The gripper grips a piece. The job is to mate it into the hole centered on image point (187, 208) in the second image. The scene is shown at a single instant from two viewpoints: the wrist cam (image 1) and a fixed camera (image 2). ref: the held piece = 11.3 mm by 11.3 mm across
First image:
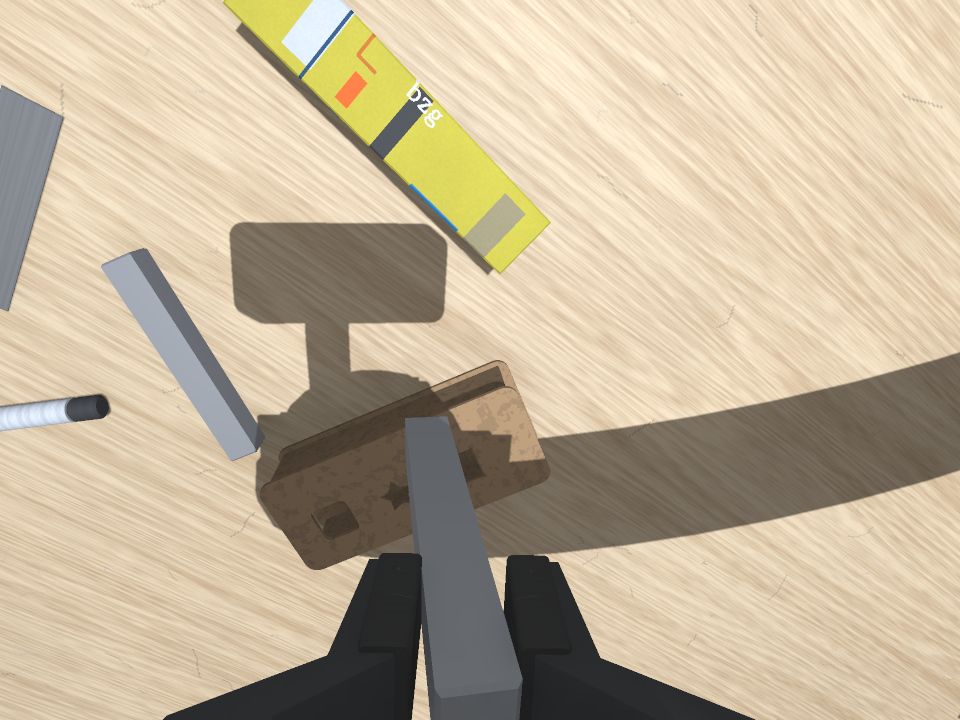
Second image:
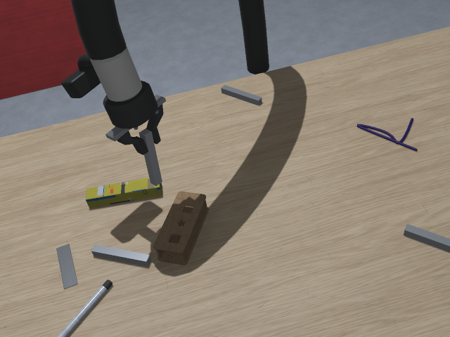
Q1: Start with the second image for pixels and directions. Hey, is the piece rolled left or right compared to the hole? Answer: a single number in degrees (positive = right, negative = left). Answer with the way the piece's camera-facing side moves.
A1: -25
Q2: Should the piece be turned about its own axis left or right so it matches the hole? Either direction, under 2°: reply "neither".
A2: right
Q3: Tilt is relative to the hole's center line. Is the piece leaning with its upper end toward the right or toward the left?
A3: Its upper end is leaning toward the right.
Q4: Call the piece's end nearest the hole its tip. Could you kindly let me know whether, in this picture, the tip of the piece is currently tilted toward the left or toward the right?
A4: The tip is tilted toward the left.
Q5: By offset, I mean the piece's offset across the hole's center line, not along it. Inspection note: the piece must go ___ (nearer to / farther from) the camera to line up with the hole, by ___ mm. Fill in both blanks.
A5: Nearer to, 23.6 mm
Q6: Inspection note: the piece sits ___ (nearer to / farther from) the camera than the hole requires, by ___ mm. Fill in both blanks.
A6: Farther from, 23.6 mm
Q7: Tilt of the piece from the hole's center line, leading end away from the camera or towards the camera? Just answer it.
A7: towards
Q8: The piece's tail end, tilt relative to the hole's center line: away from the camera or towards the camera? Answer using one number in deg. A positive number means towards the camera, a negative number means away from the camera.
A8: -5
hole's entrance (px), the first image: [462, 469]
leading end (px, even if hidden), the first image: [425, 435]
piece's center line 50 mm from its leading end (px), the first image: [447, 553]
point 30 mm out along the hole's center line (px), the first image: [466, 520]
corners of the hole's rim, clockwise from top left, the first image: [439, 462], [471, 449], [484, 476], [453, 489]
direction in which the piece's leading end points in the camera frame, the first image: [-0.17, -0.32, 0.93]
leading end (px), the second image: [156, 182]
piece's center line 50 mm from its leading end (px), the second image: [149, 153]
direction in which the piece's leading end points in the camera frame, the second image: [0.08, 0.78, 0.62]
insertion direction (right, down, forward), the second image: [0.12, 0.71, 0.69]
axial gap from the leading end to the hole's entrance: 41.4 mm
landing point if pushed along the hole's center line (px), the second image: [162, 203]
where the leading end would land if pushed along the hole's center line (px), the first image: [427, 377]
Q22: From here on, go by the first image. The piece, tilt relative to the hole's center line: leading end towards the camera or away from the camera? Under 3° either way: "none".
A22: none
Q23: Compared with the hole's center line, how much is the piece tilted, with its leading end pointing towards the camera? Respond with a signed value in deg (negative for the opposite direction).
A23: -2
